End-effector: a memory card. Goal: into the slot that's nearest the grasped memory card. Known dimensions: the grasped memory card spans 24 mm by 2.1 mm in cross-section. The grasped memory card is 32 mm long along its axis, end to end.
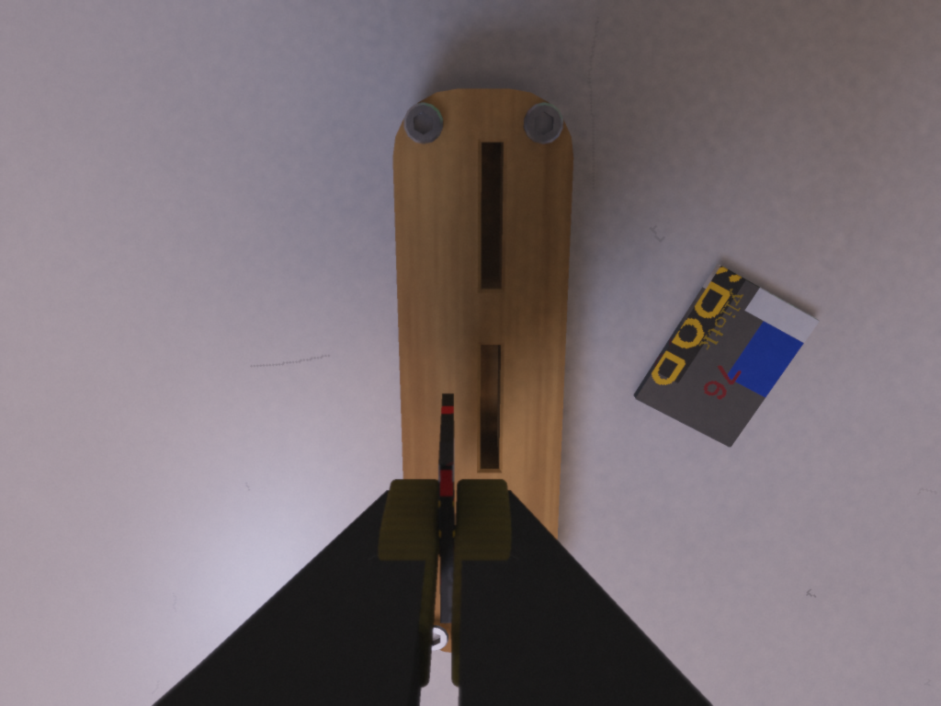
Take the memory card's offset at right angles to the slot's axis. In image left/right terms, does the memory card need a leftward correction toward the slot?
No

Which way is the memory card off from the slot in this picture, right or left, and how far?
Left, 8 mm

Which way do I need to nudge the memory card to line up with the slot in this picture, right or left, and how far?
Right, 8 mm

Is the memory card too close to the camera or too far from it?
Too far

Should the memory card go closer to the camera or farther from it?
Closer

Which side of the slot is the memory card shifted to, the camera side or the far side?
The far side, 5 mm.

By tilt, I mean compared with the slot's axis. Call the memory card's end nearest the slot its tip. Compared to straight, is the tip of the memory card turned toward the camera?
No

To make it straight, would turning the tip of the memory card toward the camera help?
Yes
